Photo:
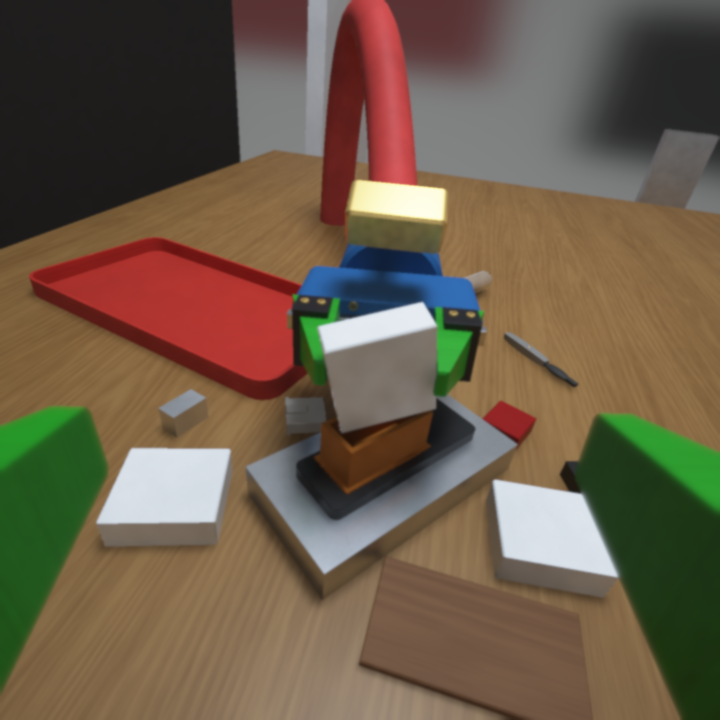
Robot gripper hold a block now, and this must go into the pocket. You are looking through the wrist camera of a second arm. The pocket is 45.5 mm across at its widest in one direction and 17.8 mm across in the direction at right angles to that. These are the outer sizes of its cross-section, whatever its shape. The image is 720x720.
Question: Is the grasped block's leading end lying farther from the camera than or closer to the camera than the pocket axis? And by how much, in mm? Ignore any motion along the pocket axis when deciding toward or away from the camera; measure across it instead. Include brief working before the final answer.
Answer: Bottom at (384, 408), pocket at (379, 417)
Gap along the axis ≈ 6.1 mm
Pushed straight in, it lands at (382, 418)
Its miss has a component of 0.6 px closer to the camera
Scale that way ≈ 1.39 px/mm
Offset = 0.6 / 1.39 = 0.4 mm
Final answer: Closer, 0.4 mm

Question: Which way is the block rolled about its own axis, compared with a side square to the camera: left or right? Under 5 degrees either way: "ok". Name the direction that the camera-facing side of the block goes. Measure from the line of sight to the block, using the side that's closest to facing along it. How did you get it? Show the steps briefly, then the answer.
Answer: Across its bottom, its midline runs from (339, 419) to (428, 397)
Square to the camera, that would run from (338, 412) to (430, 404)
So it's rolled about 11° right
Final answer: Right

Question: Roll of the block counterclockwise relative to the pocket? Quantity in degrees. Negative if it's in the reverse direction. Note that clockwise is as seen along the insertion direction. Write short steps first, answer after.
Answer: Across its bottom, its midline runs from (339, 419) to (428, 397)
Matched to the pocket, that would run from (348, 433) to (417, 385)
So it's rolled about 25° clockwise
Final answer: -25

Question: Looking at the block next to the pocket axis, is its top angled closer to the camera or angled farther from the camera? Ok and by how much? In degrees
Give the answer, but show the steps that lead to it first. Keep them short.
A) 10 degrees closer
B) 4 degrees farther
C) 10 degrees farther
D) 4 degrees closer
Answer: If it were straight, the block would be seen about 51° from end-on
It's seen about 41° from end-on
Its top leans 51 - 41 = 10° closer to the camera, so its bottom points farther from the camera
Final answer: A

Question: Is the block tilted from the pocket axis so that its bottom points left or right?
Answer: Right

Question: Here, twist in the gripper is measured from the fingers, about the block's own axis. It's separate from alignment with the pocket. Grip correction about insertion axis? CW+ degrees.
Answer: +19°

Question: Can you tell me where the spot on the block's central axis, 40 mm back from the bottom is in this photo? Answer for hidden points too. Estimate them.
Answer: (377, 343)

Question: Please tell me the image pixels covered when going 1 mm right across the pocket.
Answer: 2.1

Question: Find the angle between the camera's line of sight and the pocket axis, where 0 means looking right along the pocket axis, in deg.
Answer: 49 degrees

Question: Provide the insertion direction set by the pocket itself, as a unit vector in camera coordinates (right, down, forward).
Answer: [-0.09, 0.83, 0.56]

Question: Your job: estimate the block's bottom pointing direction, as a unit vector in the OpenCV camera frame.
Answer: [0.10, 0.72, 0.68]

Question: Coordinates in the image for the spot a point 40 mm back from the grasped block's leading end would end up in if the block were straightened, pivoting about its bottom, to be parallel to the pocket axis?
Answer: (395, 334)
